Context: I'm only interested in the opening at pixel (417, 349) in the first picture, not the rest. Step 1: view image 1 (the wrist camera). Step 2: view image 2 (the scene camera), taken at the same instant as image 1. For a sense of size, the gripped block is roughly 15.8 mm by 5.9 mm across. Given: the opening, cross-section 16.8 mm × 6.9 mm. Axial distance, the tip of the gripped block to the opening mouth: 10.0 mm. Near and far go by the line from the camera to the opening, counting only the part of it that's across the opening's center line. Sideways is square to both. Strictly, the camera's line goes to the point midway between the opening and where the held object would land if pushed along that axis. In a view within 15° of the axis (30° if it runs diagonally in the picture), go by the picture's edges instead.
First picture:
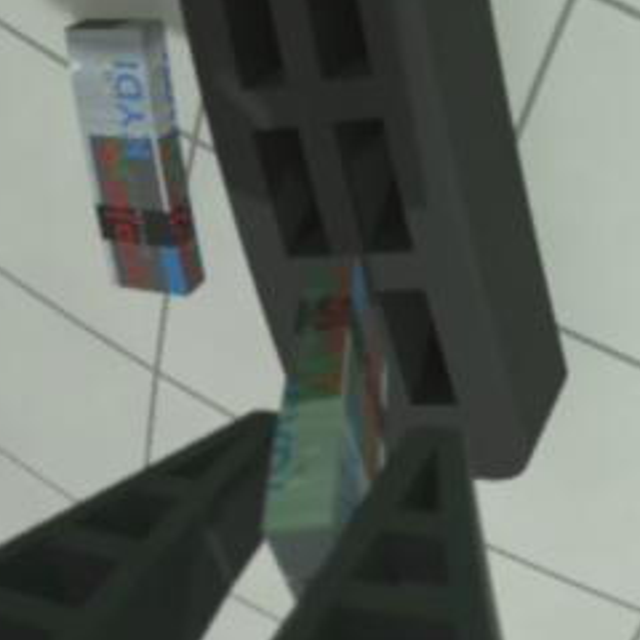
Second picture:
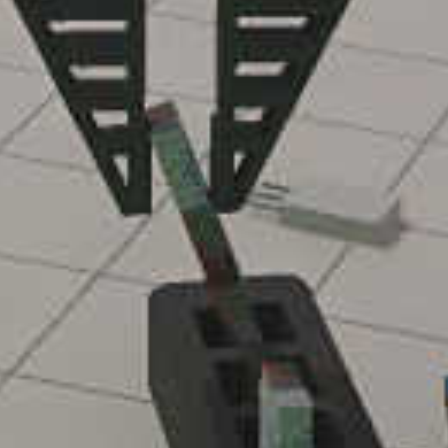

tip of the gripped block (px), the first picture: [347, 315]
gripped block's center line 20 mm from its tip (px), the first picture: [336, 427]
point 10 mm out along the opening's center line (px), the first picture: [387, 392]
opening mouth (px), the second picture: [215, 327]
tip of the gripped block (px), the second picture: [236, 307]
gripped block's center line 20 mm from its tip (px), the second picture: [201, 219]
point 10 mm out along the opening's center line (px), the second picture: [216, 283]
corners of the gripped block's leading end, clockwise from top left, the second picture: [218, 297], [246, 286], [254, 318], [225, 328]
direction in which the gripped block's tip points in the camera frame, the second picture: [0.30, 0.86, 0.41]
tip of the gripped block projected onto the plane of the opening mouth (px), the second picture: [235, 351]
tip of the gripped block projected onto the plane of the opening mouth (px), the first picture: [381, 276]
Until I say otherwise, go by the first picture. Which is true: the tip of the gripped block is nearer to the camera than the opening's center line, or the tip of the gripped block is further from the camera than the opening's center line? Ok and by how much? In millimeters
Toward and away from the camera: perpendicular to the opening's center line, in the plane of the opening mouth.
nearer, 5.3 mm
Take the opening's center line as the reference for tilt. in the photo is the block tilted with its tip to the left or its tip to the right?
left
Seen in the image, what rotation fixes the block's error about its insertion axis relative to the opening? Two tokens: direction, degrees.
anticlockwise 5.0
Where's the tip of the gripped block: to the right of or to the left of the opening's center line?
left
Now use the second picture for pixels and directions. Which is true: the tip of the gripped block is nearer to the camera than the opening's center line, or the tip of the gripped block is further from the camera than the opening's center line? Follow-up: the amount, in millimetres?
nearer, 9.6 mm
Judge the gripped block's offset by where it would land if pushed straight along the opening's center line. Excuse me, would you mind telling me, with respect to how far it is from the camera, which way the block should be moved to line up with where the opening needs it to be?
Farther from the camera
